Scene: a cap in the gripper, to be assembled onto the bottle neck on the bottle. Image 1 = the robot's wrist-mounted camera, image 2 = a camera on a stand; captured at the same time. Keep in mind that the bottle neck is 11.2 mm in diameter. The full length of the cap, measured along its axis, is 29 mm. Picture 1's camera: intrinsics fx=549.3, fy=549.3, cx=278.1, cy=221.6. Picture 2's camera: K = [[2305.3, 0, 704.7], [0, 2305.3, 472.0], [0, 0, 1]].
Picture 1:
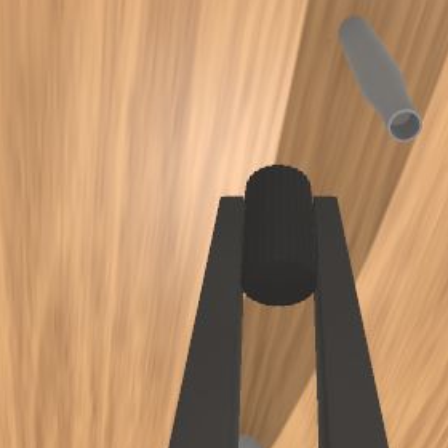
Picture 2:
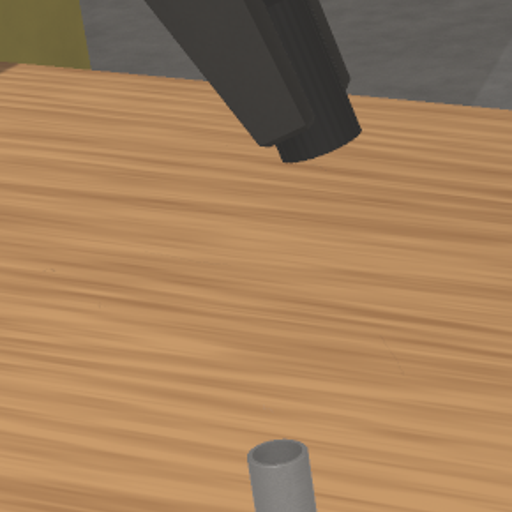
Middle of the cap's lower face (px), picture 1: [278, 189]
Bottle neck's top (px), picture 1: [405, 126]
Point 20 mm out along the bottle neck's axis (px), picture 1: [419, 151]
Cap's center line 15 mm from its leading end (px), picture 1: [278, 235]
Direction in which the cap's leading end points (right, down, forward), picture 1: [0.00, -0.73, 0.68]
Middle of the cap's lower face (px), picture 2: [321, 145]
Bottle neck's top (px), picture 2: [277, 452]
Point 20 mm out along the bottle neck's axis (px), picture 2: [262, 353]
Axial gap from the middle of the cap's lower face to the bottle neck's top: 44.8 mm
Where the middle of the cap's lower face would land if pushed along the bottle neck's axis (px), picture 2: [349, 360]
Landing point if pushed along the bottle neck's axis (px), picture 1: [278, 123]
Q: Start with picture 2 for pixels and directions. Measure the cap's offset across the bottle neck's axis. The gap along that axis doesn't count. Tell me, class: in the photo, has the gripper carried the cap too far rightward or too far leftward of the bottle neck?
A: It has carried it too far rightward.
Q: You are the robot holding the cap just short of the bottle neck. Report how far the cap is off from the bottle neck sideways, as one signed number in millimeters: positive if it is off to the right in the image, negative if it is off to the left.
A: +15.9 mm
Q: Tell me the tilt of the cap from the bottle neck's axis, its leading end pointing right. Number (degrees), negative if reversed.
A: +15
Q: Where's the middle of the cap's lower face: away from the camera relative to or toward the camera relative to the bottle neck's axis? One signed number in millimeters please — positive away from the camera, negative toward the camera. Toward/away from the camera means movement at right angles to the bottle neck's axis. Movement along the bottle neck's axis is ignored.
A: +36.6
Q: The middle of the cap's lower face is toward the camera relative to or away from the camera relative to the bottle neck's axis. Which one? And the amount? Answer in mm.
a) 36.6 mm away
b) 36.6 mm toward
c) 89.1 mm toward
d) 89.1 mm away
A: a
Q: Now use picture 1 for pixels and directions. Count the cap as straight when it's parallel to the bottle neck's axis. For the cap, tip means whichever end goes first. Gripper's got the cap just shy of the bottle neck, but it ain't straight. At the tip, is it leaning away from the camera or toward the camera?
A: Toward
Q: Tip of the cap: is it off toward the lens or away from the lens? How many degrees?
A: Toward the lens, 15°
